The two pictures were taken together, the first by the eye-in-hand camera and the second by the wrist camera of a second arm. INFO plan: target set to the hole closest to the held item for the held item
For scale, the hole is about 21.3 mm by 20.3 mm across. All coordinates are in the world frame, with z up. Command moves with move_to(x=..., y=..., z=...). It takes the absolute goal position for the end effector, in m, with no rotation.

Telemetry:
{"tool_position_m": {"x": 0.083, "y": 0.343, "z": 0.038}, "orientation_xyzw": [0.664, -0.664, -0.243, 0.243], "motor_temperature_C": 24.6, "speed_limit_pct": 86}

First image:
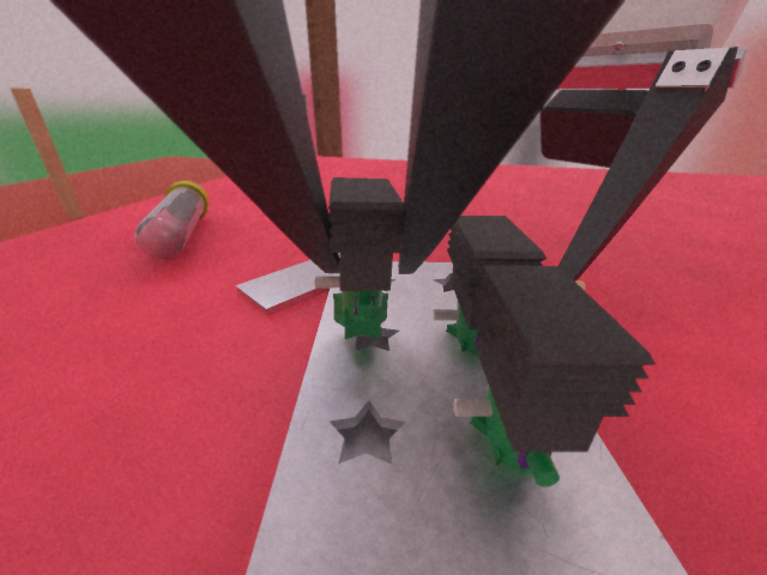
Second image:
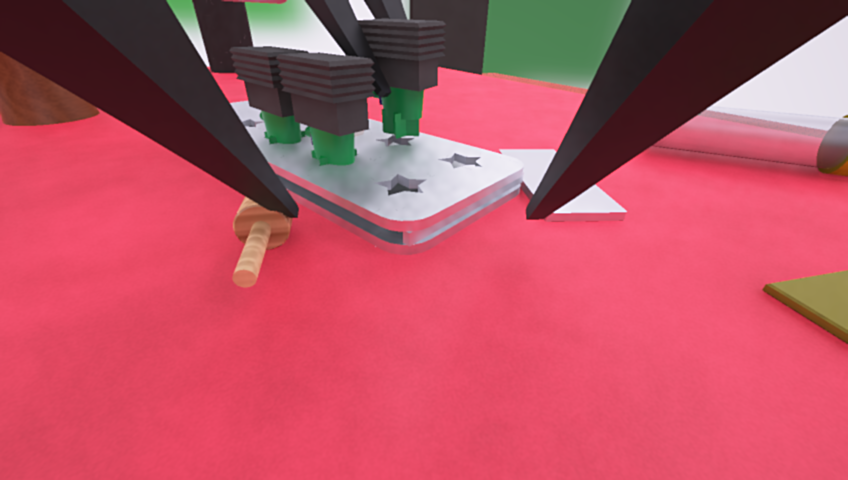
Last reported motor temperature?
24.6 C

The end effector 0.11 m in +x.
move_to(x=0.193, y=0.343, z=0.038)
